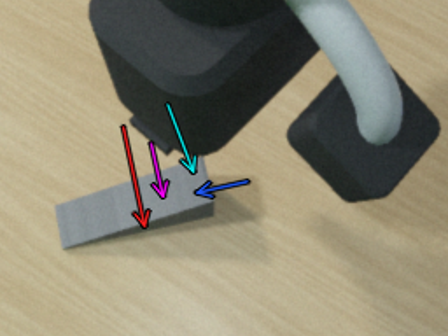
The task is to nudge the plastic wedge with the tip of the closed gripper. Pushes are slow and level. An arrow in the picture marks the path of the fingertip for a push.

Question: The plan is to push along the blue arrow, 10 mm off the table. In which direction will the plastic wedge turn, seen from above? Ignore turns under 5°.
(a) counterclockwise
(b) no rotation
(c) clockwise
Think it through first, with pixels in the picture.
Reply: The push goes from (247, 181) to (197, 192).
In the picture, it goes mostly left.
The center of mass is at (153, 202).
The push's line passes through the center of mass.
Pushing left, through the center of mass, slides it with almost no turn.
Answer: b
